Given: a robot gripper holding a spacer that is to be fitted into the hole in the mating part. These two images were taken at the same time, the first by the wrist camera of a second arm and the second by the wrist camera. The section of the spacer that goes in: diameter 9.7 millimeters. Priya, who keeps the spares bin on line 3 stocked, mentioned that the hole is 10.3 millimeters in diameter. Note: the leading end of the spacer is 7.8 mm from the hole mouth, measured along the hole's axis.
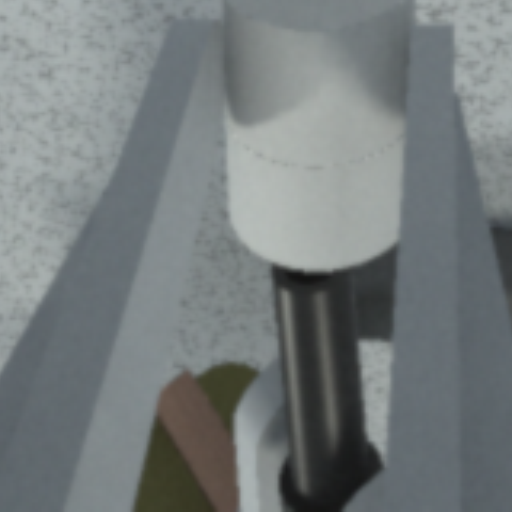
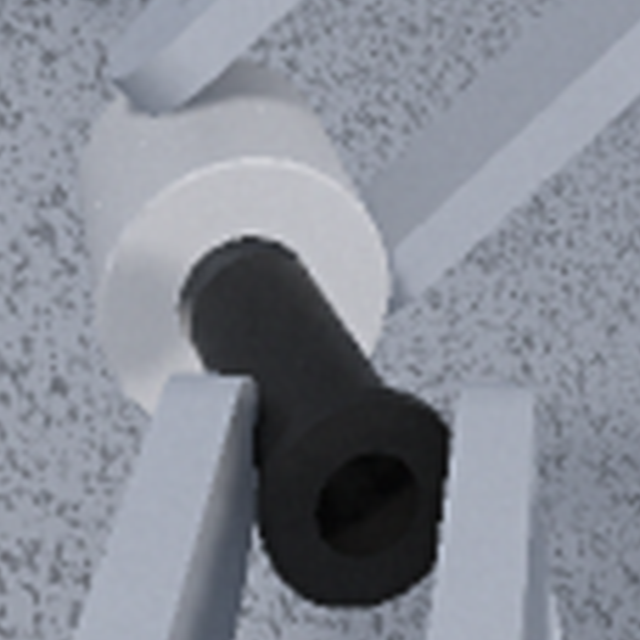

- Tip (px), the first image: (311, 265)
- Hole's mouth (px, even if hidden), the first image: (323, 202)
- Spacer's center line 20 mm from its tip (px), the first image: (325, 414)
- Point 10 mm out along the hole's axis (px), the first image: (324, 274)
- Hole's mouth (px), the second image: (246, 302)
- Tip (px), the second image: (256, 317)
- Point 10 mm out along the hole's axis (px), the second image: (263, 354)
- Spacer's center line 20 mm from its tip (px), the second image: (325, 434)
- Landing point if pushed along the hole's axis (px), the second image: (243, 279)
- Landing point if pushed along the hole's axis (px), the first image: (310, 208)
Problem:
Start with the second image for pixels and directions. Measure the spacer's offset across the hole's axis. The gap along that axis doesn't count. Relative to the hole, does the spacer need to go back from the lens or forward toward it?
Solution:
Back from the lens, 2 mm.
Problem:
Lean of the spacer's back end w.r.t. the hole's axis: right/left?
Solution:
Right
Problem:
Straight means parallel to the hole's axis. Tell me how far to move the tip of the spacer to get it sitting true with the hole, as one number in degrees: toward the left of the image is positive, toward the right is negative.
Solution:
-5°
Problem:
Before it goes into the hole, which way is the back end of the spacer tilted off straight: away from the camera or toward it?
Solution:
The back end is tilted 2° away from the camera.
